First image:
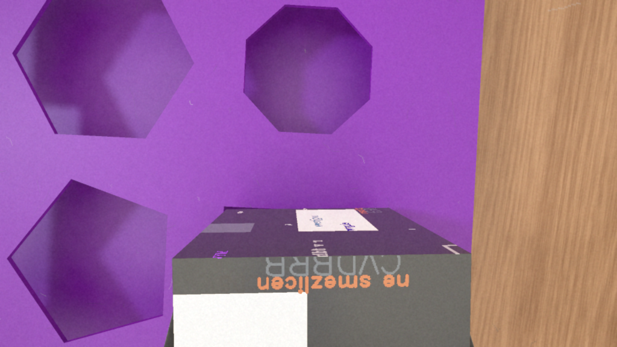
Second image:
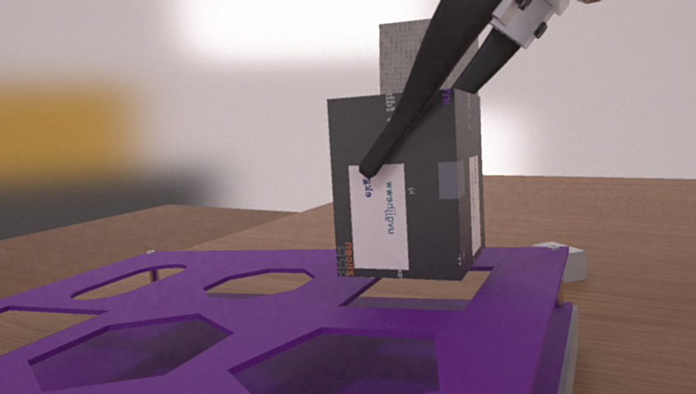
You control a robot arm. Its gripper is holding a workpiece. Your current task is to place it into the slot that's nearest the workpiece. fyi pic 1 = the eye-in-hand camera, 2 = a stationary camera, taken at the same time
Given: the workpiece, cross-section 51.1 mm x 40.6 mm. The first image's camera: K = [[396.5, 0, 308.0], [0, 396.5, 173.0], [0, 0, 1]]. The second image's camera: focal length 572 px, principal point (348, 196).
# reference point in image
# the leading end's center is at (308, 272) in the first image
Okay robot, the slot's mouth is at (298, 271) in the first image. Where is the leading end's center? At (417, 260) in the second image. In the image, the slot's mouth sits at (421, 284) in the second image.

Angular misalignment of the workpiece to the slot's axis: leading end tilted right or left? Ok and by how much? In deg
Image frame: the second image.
Left, 3°

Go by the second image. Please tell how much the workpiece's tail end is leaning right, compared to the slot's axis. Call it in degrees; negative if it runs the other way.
3

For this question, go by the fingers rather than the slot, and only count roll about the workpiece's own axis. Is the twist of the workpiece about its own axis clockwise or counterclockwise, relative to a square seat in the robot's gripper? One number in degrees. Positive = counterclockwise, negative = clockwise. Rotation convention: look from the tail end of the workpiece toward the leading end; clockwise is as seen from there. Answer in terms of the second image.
0

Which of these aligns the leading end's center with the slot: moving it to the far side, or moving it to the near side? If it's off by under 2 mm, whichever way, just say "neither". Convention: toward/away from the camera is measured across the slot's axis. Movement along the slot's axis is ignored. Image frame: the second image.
Near side

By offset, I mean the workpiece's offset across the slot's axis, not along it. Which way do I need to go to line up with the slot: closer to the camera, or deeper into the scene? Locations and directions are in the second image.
Closer to the camera.

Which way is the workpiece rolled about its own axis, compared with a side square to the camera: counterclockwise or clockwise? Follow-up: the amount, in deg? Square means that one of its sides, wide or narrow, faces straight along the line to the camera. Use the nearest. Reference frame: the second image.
Clockwise, 15°

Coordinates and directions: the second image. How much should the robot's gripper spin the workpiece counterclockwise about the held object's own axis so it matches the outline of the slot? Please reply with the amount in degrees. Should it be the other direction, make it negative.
-3
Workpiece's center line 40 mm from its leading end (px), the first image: (317, 327)
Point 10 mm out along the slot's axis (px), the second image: (419, 257)
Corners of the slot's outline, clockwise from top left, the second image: (337, 306), (391, 266), (494, 266), (463, 310)
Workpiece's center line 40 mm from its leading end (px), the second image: (412, 148)
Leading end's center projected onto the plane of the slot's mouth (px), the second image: (419, 282)
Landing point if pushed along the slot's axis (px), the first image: (307, 265)

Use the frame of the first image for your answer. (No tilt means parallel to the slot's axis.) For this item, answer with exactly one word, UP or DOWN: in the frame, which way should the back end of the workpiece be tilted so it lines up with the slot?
UP

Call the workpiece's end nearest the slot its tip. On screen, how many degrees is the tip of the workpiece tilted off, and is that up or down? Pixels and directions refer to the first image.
2°, up
